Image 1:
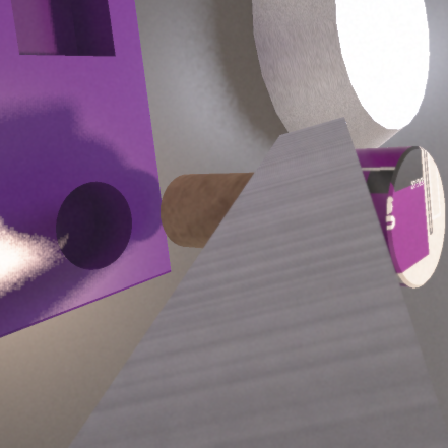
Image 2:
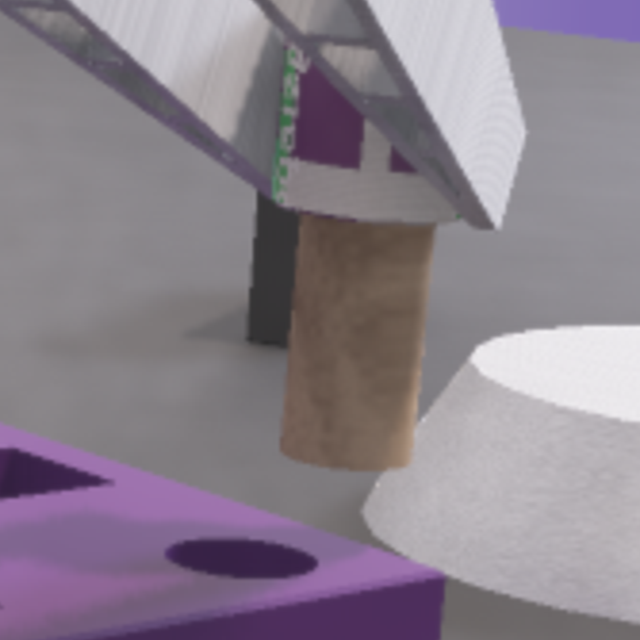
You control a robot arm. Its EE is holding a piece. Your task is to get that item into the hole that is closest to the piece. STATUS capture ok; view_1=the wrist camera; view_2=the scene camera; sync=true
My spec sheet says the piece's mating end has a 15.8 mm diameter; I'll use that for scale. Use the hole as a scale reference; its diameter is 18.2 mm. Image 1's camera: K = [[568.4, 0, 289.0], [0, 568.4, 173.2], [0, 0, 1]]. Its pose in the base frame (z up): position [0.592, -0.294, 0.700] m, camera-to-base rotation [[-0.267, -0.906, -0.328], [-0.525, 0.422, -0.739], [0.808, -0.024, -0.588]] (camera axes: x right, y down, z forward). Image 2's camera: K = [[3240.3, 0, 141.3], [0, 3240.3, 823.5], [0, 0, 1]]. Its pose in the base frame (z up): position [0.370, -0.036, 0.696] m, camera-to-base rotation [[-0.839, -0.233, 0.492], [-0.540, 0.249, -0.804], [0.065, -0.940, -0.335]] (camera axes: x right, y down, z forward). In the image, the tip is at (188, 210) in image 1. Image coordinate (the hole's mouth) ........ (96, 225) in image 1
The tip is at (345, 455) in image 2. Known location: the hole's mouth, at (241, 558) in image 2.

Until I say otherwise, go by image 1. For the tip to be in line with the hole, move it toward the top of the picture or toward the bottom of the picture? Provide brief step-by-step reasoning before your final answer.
Tip at (188, 210), hole at (96, 225)
Gap along the axis ≈ 10.7 mm
Pushed straight in, it lands at (155, 209)
Its miss has a component of 17.8 px toward the top of the picture
Scale that way ≈ 4.61 px/mm
Offset = 17.8 / 4.61 = 3.9 mm
So: Down
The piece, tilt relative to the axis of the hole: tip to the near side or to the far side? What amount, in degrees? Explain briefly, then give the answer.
If it were straight, the piece would be seen about 44° from end-on
It's seen about 44° from end-on
Its tail end leans 44 - 44 = 0°
So: 0°
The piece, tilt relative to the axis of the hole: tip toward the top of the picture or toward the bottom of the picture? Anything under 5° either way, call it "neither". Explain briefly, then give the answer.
Tip at (188, 210)
50 mm back along its center line: (401, 215)
If it were straight, that would be at (400, 214)
The difference has a component of 1.6 px toward the bottom of the picture
At about 6.03 px/mm, that's 1.6 / 6.03 = 0.3 mm
Its tail end leans asin(0.3 / 50) = 0° that way
So: neither
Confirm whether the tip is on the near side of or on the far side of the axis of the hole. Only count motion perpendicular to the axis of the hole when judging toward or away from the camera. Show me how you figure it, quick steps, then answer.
Image 1: tip at (188, 210), hole at (96, 225)
Image 2: tip at (345, 455), hole at (241, 558)
Let g be the gap along the axis, d the offset away from image 1's camera, and s the offset downward in image 1
s ≈ -3.9 mm
In image 1 it looks 18.6 mm out along the axis: 0.58 g + 0.82 d + 0.02 s = 18.6
In image 2 it looks 13.2 mm out along the axis: 0.97 g + 0.13 d - 0.22 s = 13.2
Solving: g = 10.7 mm, d = 15.2 mm
So: Far side
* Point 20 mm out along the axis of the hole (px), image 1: (161, 228)
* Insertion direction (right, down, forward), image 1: [-0.81, 0.02, 0.59]
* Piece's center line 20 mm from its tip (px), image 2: (361, 288)
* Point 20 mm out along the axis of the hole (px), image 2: (254, 390)
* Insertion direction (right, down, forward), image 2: [-0.06, 0.94, 0.33]
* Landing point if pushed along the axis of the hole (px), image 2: (337, 542)
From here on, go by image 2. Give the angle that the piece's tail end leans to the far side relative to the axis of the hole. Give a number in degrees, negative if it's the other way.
0
